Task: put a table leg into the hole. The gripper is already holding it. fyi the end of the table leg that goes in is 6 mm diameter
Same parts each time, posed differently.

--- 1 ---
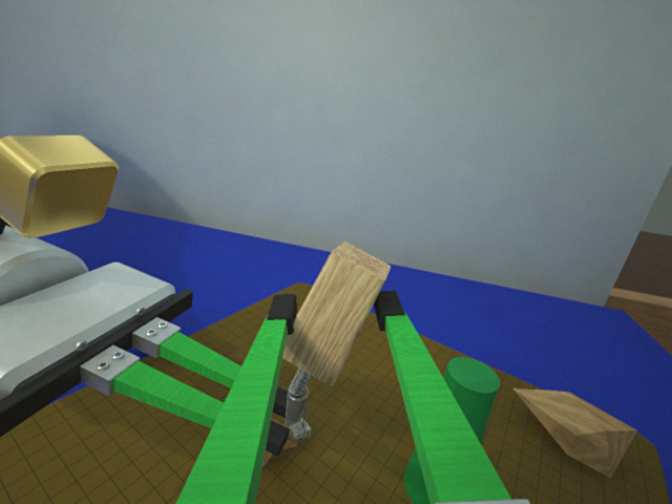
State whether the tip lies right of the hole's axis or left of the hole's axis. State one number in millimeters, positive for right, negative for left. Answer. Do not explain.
-2
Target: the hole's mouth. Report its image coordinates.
(298, 391)
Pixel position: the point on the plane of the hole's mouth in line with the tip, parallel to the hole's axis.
(294, 396)
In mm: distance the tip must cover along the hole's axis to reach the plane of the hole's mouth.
3 mm

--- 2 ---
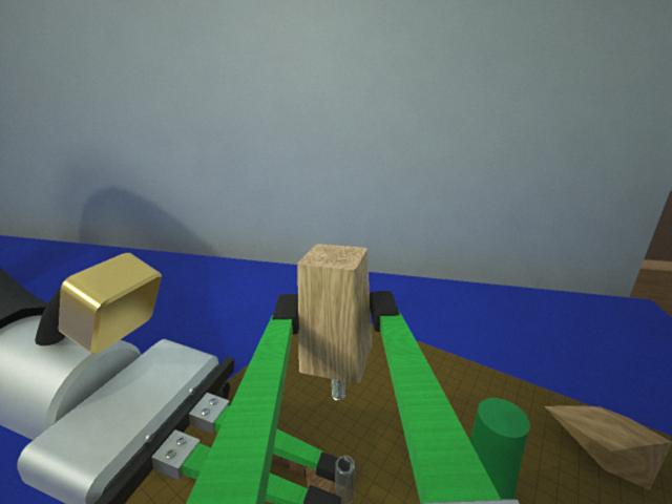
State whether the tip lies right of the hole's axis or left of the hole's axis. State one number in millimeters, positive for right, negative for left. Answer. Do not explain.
-3
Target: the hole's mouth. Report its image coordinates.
(345, 464)
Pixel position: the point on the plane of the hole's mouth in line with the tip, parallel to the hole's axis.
(338, 465)
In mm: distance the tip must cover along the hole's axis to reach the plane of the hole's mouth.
45 mm

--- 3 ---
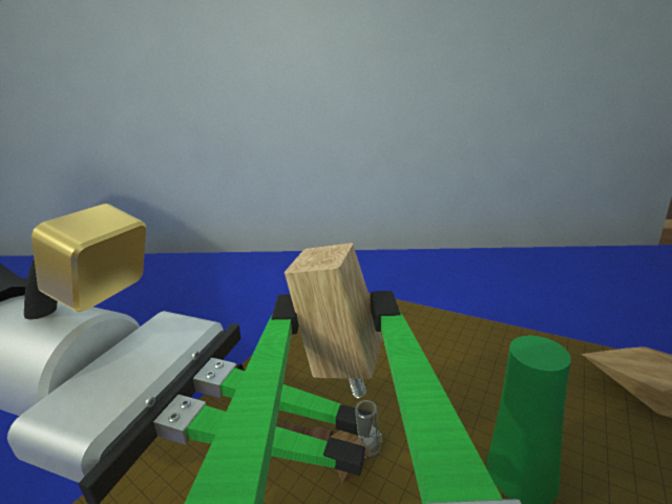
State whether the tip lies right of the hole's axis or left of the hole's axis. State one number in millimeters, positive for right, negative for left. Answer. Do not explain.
-2
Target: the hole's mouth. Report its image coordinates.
(366, 408)
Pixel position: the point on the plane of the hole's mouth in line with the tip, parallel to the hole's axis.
(360, 402)
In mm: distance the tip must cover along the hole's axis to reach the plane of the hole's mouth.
6 mm

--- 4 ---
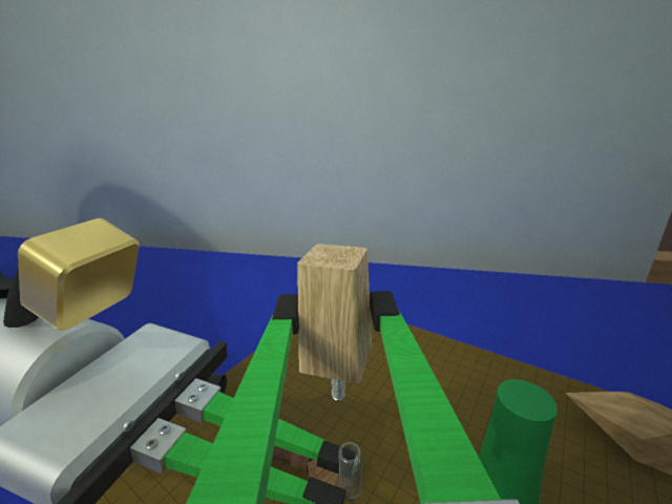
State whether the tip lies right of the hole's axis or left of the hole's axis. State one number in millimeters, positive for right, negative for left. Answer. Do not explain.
-4
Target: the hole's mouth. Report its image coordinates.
(350, 451)
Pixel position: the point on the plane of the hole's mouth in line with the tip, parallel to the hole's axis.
(339, 428)
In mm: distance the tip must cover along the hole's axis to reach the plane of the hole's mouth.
20 mm

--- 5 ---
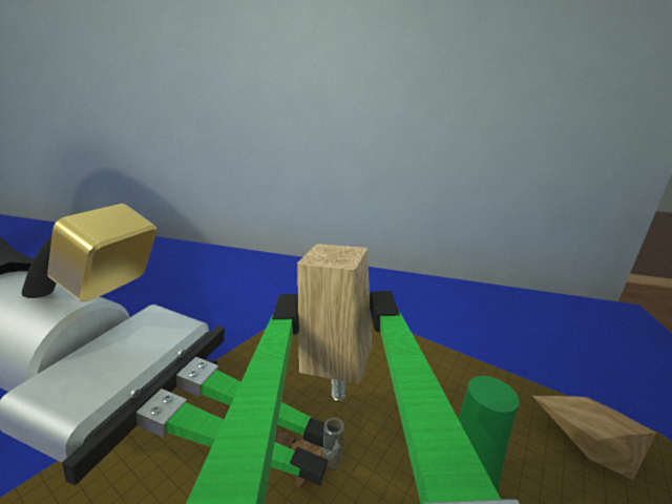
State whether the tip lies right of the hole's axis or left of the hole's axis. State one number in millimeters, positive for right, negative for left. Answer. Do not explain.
1
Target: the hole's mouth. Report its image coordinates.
(334, 425)
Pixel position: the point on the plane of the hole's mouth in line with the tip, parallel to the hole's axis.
(335, 437)
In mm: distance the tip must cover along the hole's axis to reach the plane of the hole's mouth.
26 mm

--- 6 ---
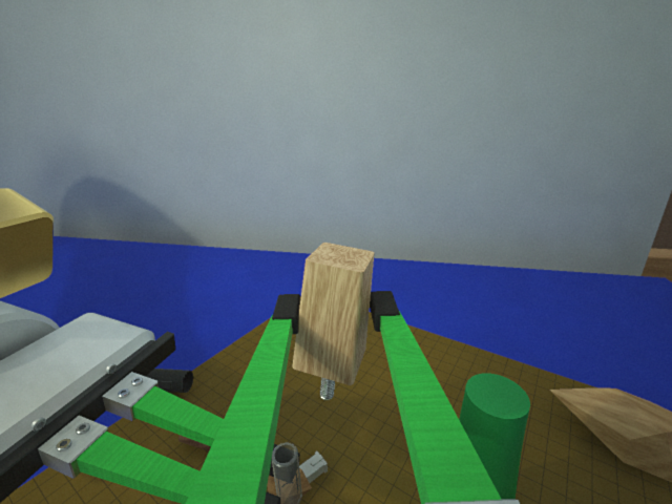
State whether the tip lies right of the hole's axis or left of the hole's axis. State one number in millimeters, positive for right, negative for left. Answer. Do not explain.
19
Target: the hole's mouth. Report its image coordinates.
(284, 453)
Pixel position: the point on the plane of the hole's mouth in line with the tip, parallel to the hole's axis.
(327, 399)
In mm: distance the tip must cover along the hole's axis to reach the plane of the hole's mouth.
2 mm

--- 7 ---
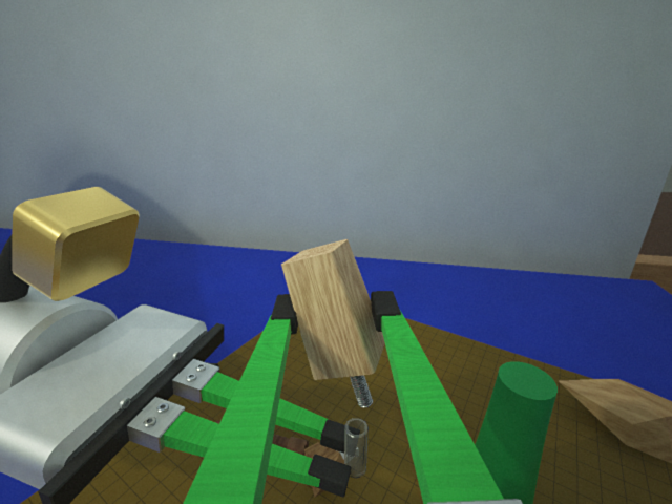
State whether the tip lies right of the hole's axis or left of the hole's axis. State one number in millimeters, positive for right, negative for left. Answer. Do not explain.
4
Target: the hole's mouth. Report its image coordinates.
(356, 427)
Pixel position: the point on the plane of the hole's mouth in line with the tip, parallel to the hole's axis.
(365, 424)
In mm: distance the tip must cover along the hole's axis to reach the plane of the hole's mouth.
12 mm

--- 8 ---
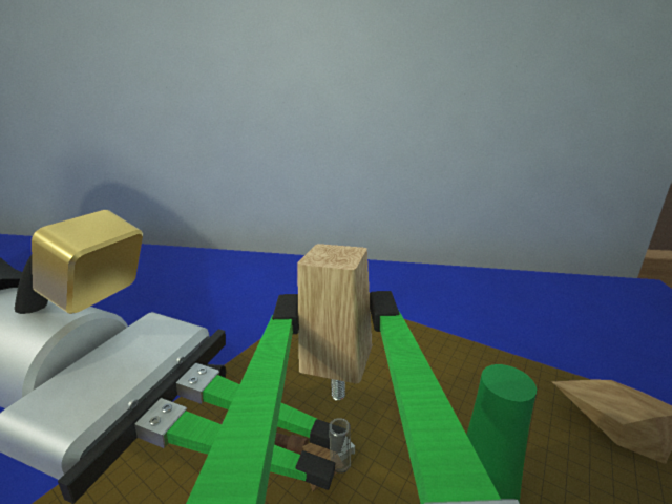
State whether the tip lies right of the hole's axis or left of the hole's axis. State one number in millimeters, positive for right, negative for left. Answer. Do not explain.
0
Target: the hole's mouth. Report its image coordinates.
(339, 426)
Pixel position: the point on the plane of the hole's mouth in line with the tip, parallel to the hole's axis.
(339, 426)
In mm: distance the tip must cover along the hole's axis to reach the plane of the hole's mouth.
19 mm
